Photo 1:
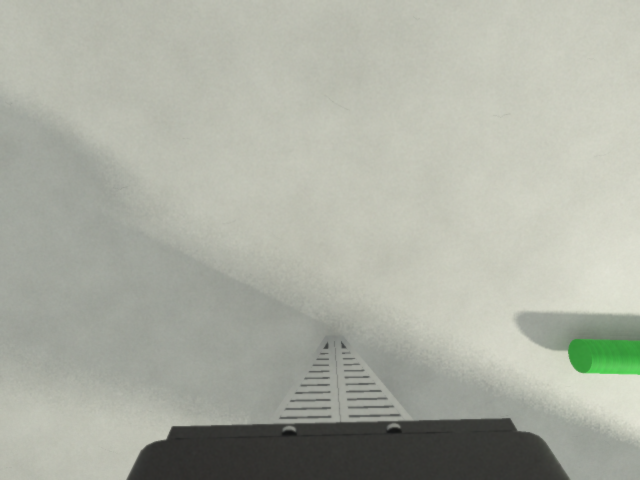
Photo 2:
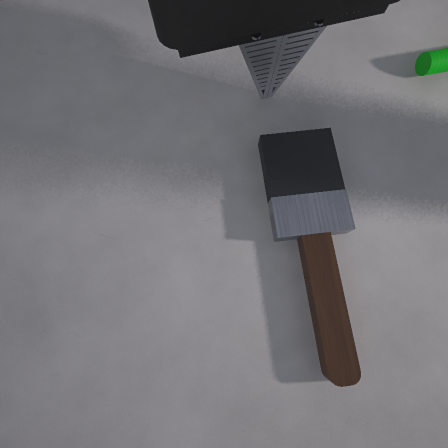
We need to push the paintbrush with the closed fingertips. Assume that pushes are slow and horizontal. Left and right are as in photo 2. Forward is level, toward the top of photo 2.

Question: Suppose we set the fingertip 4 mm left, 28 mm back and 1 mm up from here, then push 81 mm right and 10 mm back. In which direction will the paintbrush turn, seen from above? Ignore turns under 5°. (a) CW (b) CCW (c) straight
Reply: a
